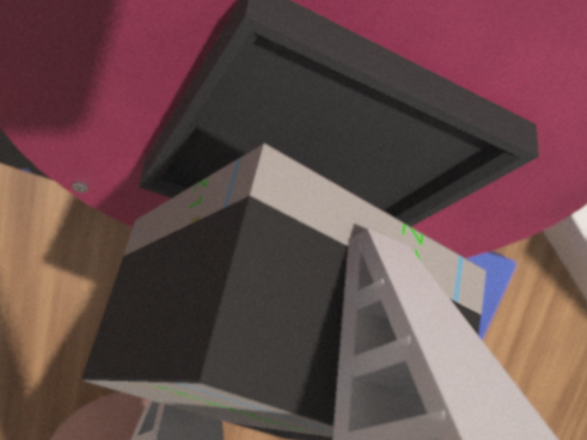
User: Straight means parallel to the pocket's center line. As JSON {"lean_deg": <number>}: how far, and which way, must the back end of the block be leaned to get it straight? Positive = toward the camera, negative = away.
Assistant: {"lean_deg": 3.8}

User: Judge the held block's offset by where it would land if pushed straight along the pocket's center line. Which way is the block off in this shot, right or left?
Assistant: It's off to the left.

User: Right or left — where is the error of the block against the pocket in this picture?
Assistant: Left

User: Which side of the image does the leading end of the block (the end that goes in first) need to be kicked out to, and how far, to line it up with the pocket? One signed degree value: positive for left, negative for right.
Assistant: 6.4°

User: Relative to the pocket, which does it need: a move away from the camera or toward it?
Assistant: toward

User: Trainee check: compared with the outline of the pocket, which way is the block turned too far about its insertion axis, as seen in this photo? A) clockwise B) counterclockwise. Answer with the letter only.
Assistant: A

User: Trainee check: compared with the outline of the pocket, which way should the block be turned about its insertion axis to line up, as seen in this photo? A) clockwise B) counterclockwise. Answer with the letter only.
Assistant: B

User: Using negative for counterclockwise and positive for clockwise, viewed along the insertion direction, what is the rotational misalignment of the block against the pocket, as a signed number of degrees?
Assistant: +8.3°
